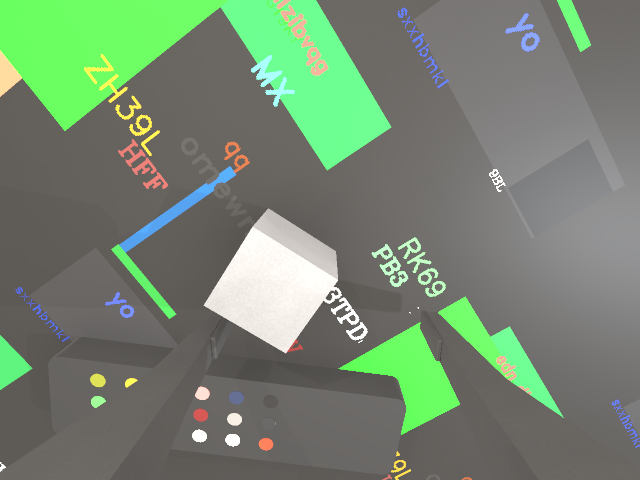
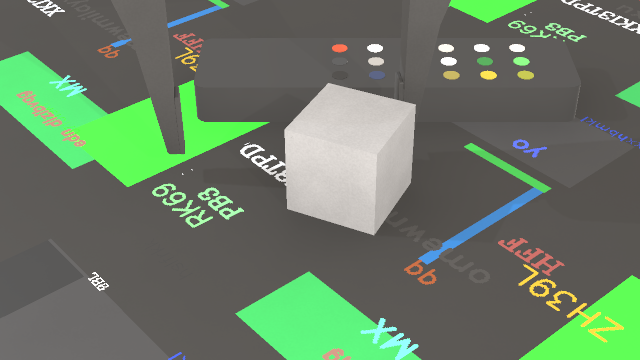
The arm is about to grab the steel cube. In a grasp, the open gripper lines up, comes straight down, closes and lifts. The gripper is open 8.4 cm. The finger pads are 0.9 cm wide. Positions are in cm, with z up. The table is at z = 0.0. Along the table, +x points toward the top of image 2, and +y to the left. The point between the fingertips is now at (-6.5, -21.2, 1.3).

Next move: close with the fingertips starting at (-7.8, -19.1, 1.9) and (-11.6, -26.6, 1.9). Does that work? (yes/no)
yes
